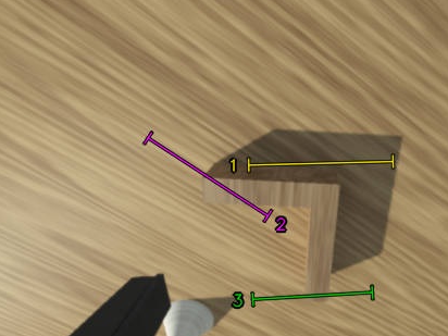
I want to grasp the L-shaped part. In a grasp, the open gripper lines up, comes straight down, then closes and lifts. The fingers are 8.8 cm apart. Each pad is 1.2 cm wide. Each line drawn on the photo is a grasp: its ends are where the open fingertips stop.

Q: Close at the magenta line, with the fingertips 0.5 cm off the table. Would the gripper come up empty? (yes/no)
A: yes
